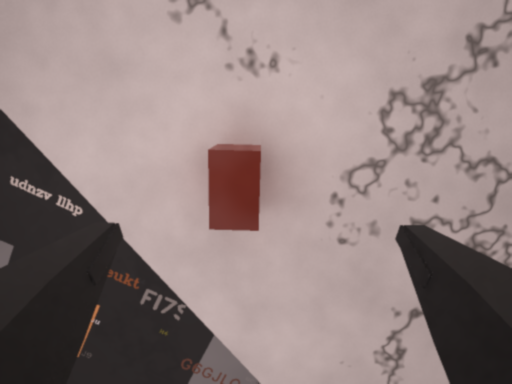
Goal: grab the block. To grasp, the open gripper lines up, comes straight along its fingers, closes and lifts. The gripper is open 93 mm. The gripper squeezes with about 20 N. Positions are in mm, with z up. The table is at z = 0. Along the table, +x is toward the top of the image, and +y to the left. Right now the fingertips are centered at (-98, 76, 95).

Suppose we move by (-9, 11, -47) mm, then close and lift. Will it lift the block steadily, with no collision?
No

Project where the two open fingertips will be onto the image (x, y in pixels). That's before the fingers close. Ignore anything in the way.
(144, 213) and (330, 214)

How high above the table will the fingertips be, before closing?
49 mm
